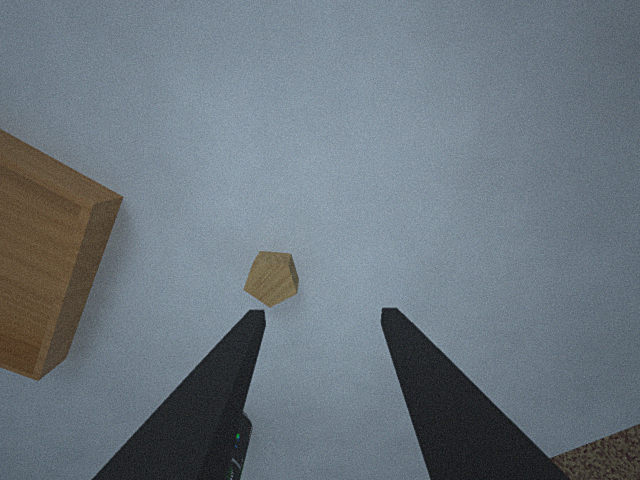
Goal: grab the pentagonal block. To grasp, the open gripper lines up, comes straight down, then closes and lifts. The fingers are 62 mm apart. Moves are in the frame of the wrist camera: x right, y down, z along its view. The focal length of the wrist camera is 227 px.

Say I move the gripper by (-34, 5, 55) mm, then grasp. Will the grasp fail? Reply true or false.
true

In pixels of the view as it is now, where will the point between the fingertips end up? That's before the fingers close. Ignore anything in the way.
(278, 298)

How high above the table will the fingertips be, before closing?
6 mm

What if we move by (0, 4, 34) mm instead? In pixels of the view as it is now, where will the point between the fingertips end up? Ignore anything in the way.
(322, 304)

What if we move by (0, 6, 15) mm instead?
(322, 316)

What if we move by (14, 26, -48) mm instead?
(368, 446)

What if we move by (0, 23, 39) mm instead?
(322, 329)
